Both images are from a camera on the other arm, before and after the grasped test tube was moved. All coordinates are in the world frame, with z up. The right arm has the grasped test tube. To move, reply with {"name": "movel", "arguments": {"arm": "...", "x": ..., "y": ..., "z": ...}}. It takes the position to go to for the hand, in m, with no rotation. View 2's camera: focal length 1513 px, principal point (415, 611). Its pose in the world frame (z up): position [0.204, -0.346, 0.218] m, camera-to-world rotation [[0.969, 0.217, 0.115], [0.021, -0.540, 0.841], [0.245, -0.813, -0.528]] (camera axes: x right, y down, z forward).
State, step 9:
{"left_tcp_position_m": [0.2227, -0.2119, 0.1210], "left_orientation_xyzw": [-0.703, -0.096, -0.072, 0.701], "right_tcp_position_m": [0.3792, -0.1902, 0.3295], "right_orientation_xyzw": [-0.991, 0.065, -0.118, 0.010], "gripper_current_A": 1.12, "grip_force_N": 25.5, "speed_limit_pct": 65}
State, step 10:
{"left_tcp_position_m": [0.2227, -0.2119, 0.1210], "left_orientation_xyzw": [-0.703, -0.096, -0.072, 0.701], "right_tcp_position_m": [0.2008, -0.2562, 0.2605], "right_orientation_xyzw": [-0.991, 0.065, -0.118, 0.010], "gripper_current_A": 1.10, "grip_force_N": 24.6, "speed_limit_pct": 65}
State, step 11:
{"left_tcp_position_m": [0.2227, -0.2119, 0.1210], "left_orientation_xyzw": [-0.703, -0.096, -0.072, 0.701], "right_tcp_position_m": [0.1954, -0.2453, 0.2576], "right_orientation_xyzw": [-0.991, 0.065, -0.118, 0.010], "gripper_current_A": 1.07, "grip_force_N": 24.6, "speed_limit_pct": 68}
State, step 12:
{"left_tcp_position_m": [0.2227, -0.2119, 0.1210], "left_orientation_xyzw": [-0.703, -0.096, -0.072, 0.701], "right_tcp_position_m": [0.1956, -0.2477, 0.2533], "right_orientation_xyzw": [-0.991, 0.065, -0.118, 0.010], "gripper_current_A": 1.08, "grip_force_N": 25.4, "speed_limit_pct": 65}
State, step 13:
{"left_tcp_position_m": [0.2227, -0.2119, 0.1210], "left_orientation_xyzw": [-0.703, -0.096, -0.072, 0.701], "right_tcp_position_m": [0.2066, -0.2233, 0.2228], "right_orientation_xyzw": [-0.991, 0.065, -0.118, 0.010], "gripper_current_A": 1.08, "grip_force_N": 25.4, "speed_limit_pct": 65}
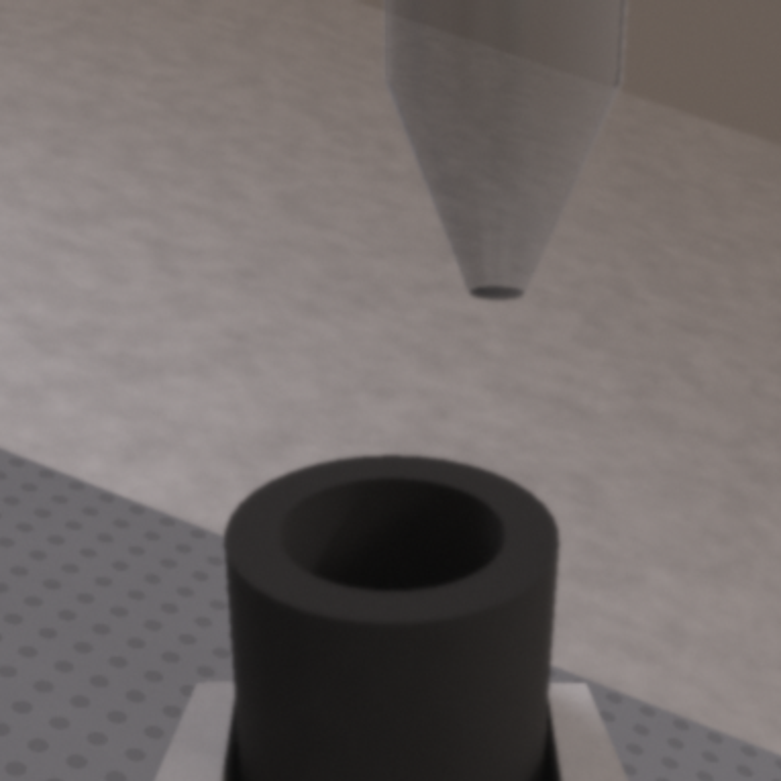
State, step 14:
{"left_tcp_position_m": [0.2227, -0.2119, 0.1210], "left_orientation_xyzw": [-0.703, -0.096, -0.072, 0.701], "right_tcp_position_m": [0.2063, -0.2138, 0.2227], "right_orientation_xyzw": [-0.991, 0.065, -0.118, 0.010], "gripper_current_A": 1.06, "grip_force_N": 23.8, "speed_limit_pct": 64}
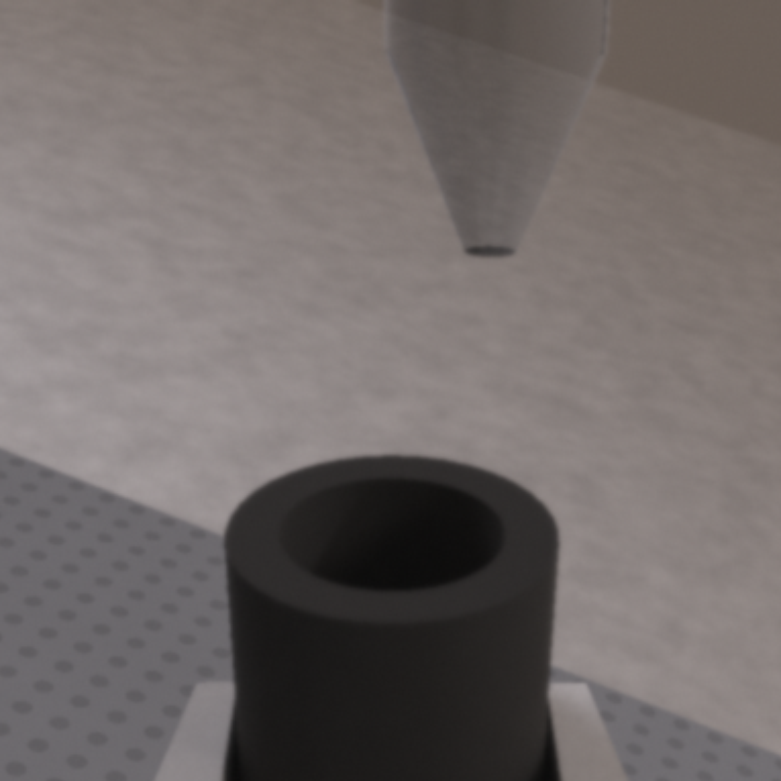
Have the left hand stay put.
{"name": "movel", "arguments": {"arm": "left", "x": 0.2227, "y": -0.2119, "z": 0.1210}}

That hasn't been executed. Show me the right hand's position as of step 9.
[0.3792, -0.1902, 0.3295]

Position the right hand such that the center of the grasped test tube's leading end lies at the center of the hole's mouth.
{"name": "movel", "arguments": {"arm": "right", "x": 0.2048, "y": -0.2127, "z": 0.1935}}
